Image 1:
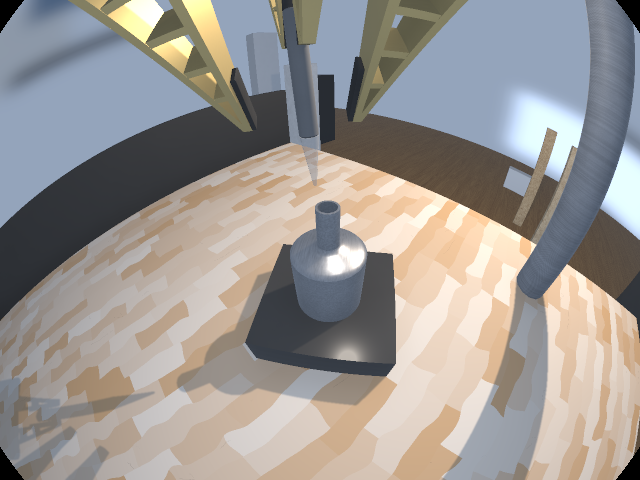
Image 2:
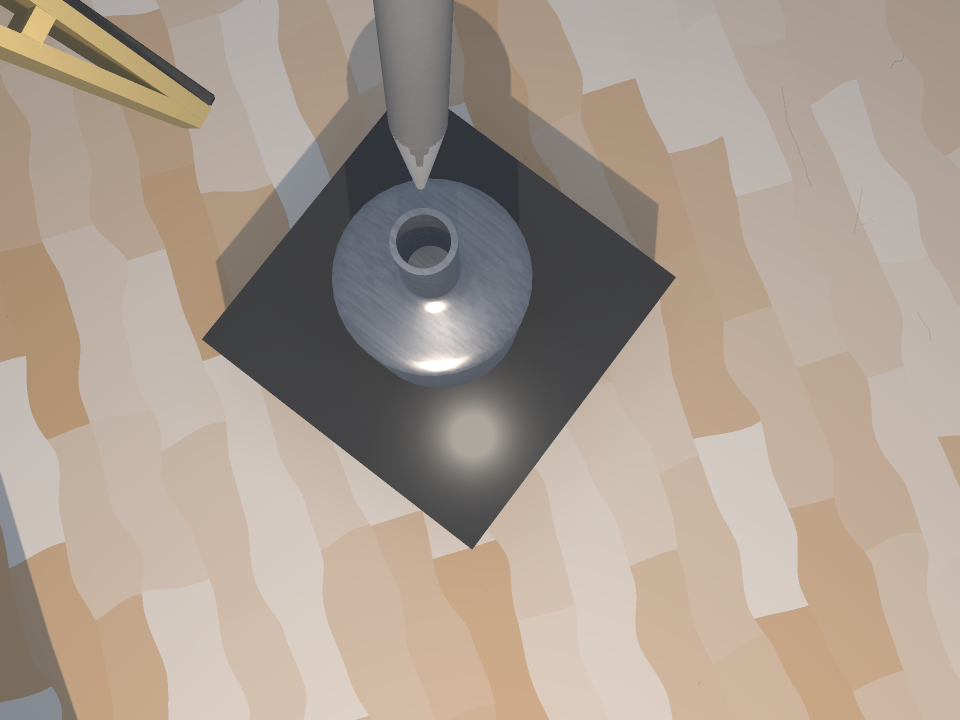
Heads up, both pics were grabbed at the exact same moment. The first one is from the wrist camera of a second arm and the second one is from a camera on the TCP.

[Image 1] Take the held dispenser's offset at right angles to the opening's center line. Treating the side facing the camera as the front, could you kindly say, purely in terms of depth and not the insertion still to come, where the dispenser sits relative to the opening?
In front of it
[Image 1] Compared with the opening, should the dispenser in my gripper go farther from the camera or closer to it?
It should go farther from the camera.
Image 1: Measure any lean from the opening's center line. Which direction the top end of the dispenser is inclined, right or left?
It is inclined to the left.
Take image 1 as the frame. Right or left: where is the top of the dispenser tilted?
left
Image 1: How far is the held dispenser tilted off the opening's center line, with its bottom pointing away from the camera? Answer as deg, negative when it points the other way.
-1.7
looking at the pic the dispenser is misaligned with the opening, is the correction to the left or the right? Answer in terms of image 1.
to the right
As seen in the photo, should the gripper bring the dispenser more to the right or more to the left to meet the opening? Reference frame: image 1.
It should bring it more to the right.
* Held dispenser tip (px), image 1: (315, 185)
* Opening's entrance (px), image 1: (327, 207)
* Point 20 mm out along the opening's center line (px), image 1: (327, 181)
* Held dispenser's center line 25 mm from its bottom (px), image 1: (310, 147)
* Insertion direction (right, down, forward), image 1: [0.04, 0.75, 0.66]
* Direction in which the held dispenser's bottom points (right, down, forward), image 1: [0.10, 0.76, 0.64]
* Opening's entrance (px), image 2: (423, 241)
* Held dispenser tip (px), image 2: (420, 184)
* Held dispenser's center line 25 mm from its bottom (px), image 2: (418, 138)
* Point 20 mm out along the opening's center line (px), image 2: (417, 219)
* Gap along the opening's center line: 19.3 mm
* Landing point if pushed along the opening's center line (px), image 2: (425, 209)
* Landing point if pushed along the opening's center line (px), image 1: (316, 210)
